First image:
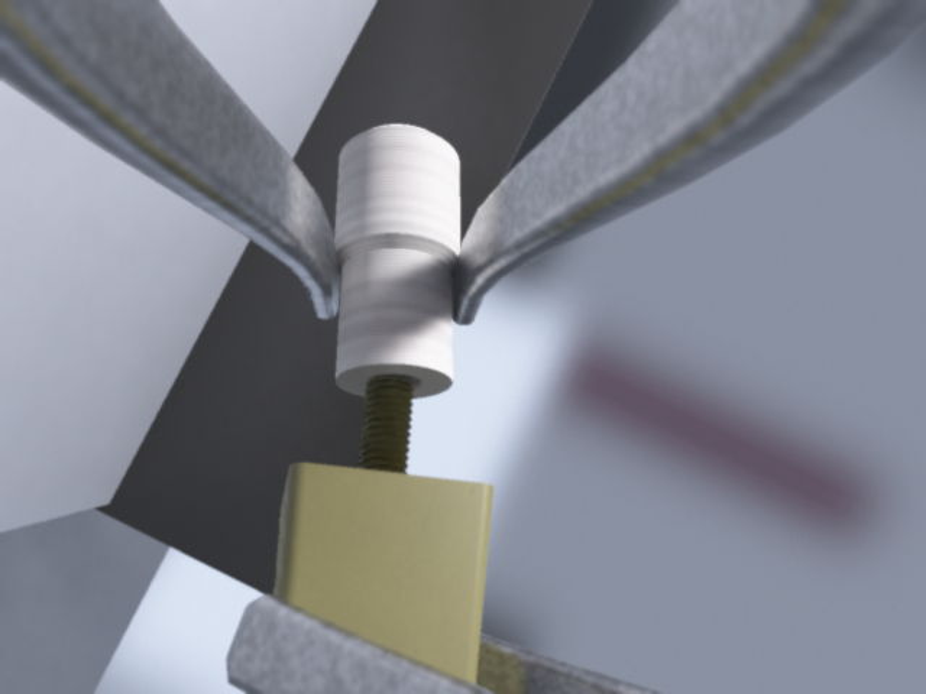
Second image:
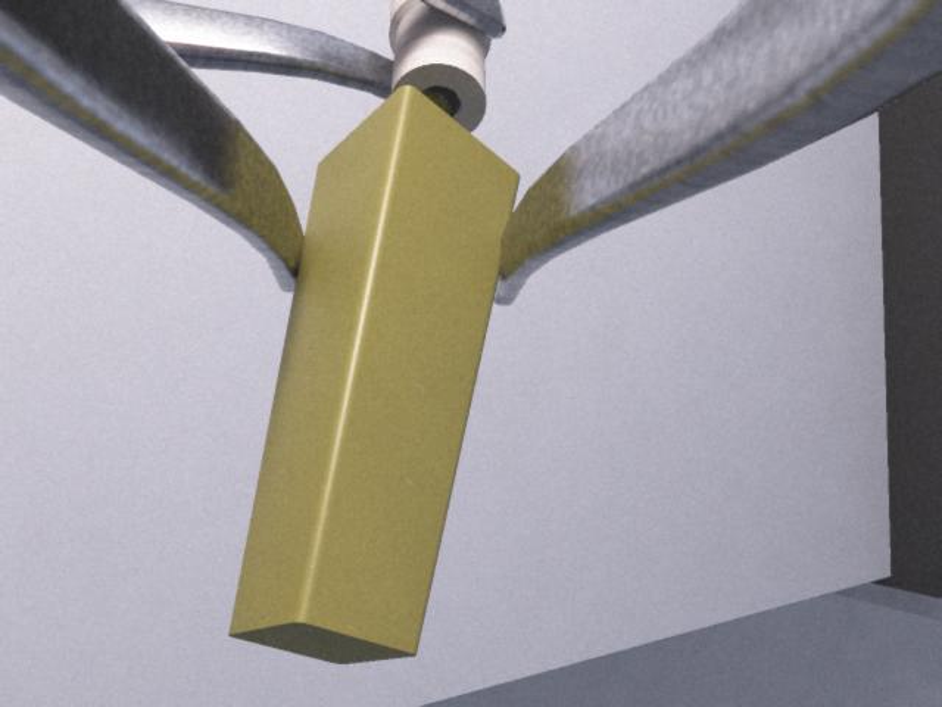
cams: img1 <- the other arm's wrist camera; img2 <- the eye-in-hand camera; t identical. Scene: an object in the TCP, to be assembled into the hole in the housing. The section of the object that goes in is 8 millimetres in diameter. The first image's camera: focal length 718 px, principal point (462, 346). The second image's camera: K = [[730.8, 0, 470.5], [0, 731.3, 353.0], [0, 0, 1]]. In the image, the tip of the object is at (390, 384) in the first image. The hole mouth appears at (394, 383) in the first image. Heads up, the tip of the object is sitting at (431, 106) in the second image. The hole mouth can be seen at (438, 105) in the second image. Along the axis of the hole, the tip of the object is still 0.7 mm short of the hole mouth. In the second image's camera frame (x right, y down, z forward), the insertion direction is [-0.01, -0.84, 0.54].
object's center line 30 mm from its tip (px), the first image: (373, 575)
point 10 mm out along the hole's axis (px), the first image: (393, 442)
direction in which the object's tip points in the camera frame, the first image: [0.03, -0.89, 0.45]
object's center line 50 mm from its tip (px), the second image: (390, 307)
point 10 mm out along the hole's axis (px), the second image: (437, 139)
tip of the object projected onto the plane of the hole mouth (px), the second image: (431, 104)
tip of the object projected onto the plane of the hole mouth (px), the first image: (390, 380)
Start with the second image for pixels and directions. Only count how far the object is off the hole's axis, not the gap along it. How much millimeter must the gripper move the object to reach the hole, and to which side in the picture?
1.5 mm to the right
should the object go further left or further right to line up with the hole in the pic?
further right
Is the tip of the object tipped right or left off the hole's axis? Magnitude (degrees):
right, 6.4°
